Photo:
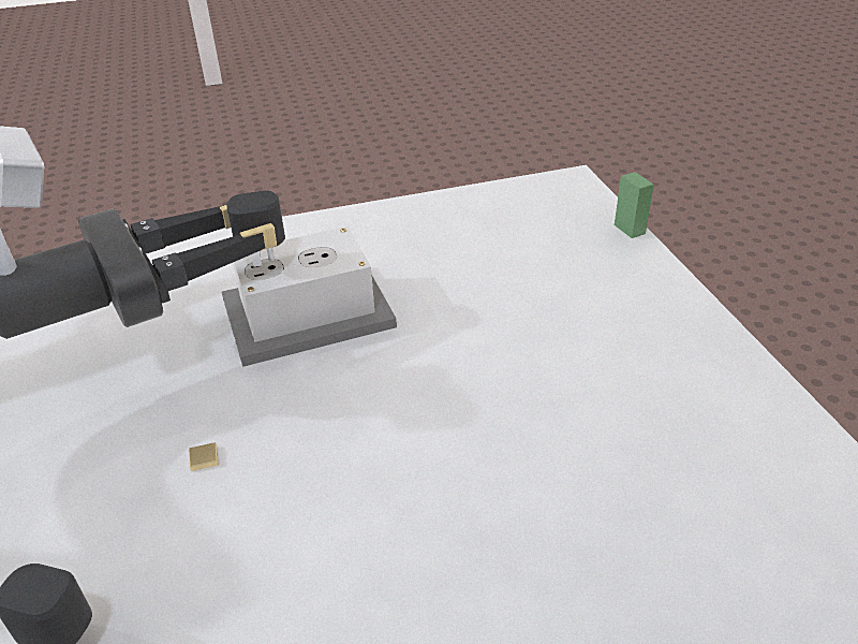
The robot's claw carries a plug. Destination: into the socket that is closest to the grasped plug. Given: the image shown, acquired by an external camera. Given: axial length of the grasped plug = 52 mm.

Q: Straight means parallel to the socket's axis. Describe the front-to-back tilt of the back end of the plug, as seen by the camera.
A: Leaning away from the camera
